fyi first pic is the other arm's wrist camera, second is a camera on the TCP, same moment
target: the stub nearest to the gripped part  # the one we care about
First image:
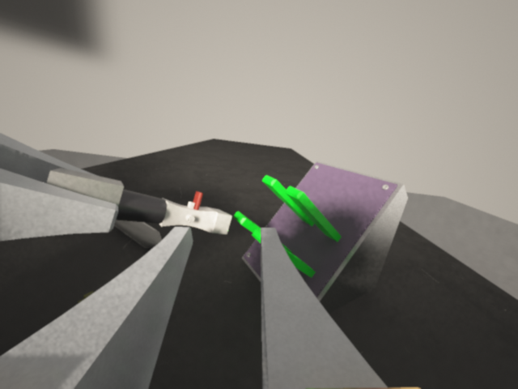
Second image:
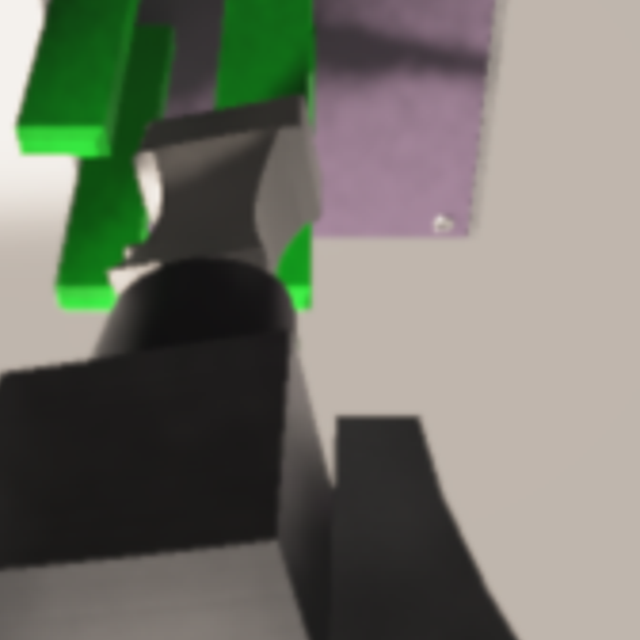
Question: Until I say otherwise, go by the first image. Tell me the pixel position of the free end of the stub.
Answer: (238, 216)
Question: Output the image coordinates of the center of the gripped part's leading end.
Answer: (222, 221)
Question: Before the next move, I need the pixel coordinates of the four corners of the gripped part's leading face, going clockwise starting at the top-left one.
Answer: (218, 209), (232, 215), (227, 235), (213, 226)
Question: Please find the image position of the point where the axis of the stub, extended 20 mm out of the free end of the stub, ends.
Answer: (216, 201)
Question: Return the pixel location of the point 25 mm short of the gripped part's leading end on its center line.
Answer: (183, 214)
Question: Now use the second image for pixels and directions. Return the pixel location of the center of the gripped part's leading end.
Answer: (235, 152)
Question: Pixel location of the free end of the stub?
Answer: (260, 147)
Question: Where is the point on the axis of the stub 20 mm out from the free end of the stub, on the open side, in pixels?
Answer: (254, 268)
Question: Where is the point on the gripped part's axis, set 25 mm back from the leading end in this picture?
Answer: (214, 256)
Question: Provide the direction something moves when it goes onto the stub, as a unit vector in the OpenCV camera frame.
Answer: [-0.02, -0.74, 0.67]
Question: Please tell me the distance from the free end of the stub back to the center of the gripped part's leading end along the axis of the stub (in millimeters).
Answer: 9.0
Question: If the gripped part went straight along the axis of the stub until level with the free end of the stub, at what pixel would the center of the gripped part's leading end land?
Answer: (239, 100)
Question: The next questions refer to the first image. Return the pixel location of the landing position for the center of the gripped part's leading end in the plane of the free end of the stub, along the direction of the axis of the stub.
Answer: (232, 227)
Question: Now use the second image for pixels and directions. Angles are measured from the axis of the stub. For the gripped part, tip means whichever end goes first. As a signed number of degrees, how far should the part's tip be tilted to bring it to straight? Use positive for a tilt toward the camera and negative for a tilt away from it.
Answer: +20°
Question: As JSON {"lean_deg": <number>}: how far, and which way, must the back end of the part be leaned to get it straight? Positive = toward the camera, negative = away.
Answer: {"lean_deg": -20}
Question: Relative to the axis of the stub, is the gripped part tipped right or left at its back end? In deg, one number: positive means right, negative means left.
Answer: -3
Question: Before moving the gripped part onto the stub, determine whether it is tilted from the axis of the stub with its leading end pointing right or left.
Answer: right
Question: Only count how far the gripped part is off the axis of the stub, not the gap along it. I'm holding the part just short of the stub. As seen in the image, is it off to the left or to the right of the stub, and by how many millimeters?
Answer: To the left, 3.0 mm
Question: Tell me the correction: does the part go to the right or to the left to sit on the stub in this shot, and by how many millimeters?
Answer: To the right, 3.0 millimeters
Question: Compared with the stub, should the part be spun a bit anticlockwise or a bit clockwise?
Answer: clockwise
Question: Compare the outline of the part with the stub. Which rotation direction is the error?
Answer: Counterclockwise
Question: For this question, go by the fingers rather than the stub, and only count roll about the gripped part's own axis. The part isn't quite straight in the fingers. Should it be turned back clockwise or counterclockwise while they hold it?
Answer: It should be turned back clockwise, 11 degrees.
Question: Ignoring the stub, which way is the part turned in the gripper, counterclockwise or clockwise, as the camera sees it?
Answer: It's turned counterclockwise in the gripper.
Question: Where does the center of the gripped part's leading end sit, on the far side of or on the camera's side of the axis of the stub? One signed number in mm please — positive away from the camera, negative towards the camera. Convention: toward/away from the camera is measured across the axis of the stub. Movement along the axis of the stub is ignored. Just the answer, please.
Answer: -7.7
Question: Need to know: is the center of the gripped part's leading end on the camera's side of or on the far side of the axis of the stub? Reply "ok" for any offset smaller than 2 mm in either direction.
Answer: camera's side
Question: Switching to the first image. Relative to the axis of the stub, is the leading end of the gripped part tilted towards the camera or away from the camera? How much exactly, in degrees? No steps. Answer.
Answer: 1 deg towards
